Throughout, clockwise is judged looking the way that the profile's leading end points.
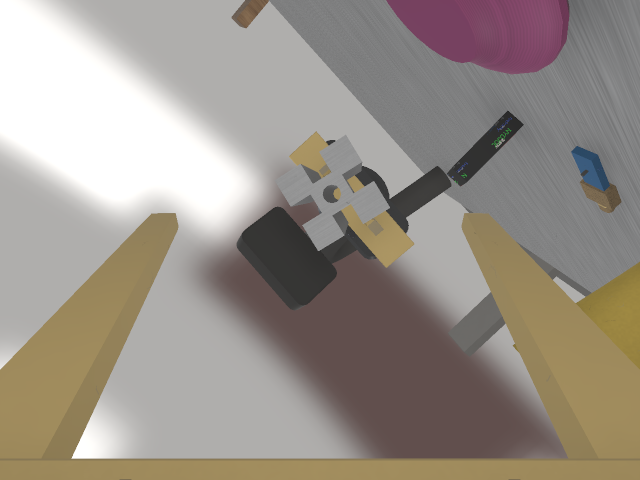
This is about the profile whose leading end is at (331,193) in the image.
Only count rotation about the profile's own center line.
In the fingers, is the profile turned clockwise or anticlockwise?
anticlockwise
